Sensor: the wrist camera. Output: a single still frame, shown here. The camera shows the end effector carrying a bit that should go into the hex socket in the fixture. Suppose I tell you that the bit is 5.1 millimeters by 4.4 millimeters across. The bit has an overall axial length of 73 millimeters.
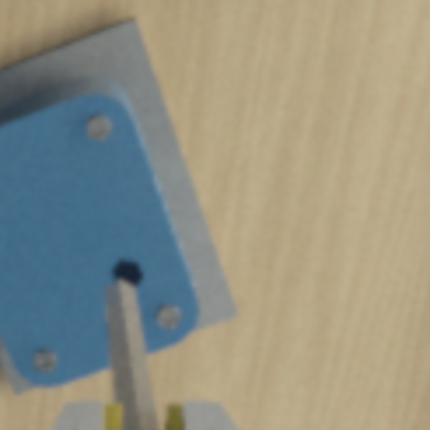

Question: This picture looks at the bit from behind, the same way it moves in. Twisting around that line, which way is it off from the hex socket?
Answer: Clockwise.
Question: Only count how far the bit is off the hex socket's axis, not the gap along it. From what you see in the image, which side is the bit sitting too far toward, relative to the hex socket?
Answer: The left
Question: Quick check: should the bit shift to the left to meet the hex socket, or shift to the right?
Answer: It should shift to the right.
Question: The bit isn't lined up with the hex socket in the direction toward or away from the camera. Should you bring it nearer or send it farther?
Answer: Farther
